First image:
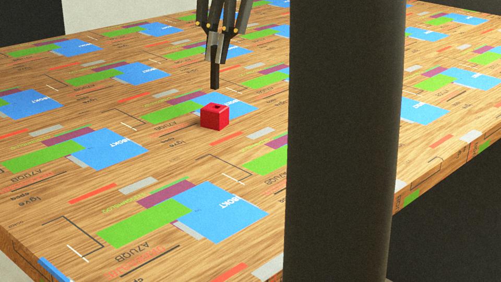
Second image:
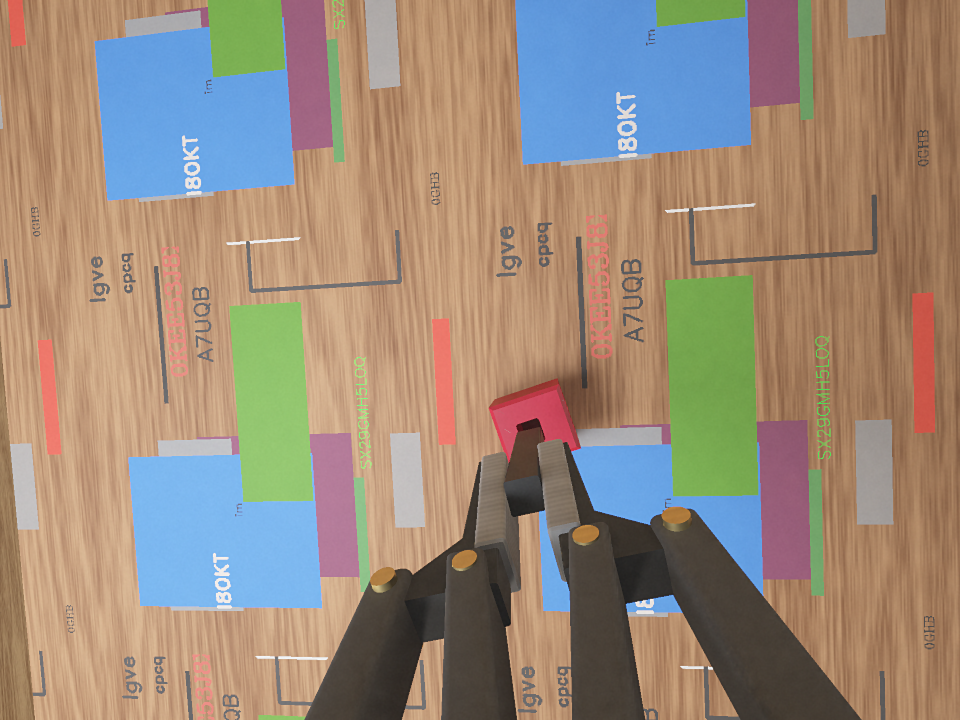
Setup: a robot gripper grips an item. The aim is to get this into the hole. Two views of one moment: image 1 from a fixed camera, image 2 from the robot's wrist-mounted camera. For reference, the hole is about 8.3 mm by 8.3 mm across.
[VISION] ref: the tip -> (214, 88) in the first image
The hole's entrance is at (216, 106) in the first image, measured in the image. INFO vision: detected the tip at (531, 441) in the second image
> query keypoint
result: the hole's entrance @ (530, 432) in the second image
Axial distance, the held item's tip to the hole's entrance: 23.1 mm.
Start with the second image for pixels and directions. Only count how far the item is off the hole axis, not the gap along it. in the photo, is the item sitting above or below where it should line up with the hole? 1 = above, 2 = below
1
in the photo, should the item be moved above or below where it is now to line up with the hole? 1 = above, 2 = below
2
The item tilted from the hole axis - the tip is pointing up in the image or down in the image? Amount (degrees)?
Up, 1°
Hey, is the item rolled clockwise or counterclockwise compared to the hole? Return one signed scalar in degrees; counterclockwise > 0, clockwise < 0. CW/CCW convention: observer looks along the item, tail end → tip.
-5
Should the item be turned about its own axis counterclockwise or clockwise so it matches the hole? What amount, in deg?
Counterclockwise, 5°
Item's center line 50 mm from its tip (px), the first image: (215, 46)
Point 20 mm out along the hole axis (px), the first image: (216, 90)
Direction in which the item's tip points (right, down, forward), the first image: [-0.03, 0.91, 0.42]
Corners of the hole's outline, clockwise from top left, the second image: (515, 424), (538, 417), (546, 440), (523, 447)
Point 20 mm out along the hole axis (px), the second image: (528, 445)
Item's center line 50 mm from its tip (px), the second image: (525, 495)
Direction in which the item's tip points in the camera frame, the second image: [0.12, -0.06, 0.99]
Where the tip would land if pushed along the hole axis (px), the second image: (533, 427)
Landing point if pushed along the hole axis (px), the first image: (214, 107)
